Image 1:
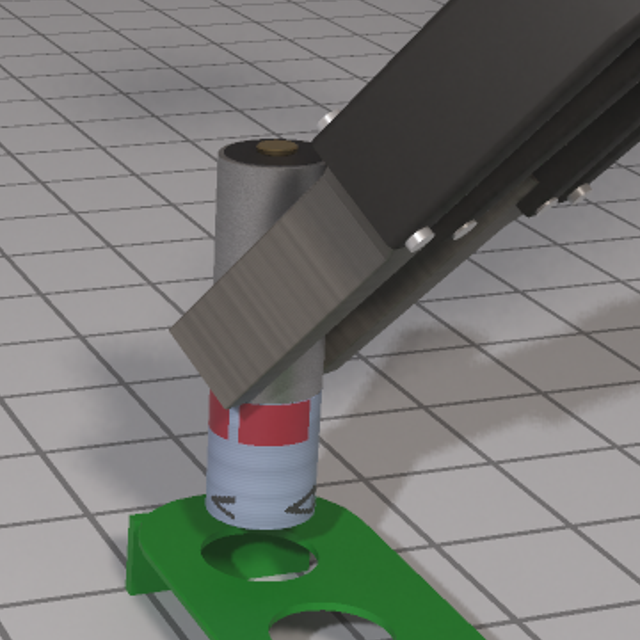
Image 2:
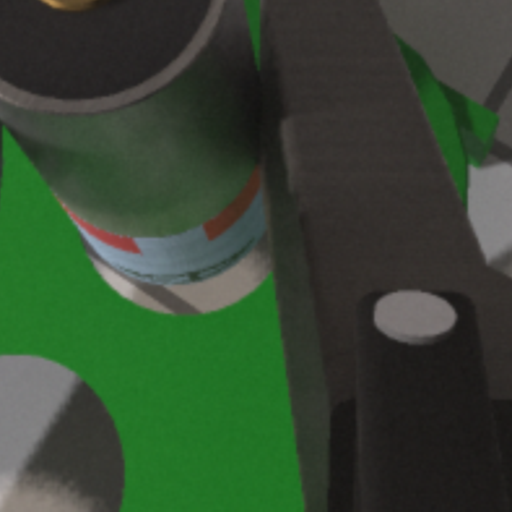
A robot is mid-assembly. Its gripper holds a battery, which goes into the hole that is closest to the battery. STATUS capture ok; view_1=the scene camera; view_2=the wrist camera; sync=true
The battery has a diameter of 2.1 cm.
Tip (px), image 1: (260, 508)
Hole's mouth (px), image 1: (259, 553)
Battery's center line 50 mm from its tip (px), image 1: (271, 259)
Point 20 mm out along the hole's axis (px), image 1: (267, 460)
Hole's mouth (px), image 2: (182, 200)
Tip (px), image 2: (173, 178)
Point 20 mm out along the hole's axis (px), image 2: (162, 168)
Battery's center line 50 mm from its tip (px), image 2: (113, 42)
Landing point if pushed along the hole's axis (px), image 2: (182, 193)
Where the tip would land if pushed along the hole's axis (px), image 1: (256, 552)
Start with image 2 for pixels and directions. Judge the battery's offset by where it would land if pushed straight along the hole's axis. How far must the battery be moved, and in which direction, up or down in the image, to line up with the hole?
0.7 mm down
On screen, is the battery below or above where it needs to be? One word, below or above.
above
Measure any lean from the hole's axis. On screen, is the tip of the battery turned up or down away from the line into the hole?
down
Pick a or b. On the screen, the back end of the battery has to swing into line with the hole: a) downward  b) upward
a
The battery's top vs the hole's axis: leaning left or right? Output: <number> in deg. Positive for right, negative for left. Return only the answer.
0.5
